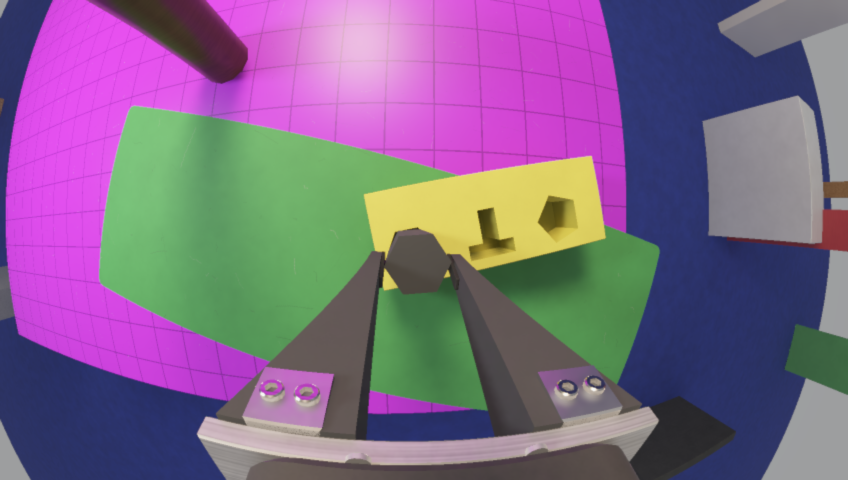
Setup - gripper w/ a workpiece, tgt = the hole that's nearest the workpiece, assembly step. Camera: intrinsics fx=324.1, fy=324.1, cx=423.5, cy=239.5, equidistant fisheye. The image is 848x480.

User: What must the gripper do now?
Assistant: Twist the workpiece 7.7° counterclockwise, as seen from its rear end. Then guide it straight in.
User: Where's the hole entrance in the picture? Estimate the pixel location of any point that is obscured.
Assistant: (410, 249)
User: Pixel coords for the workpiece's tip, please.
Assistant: (410, 249)
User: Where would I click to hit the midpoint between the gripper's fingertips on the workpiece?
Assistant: (416, 257)
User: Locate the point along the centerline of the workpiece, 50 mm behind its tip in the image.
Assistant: (414, 257)
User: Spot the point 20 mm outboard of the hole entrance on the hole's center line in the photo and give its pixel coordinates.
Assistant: (411, 252)
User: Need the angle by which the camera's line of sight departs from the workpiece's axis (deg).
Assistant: 5.7°
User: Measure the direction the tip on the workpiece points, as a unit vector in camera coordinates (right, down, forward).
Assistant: [-0.08, -0.06, 0.99]
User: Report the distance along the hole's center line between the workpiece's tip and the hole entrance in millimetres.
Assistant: Unclear when looking along the axis: roughly 0 to 6 mm. A side view would help.
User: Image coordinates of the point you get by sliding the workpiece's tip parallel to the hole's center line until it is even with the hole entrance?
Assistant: (410, 249)
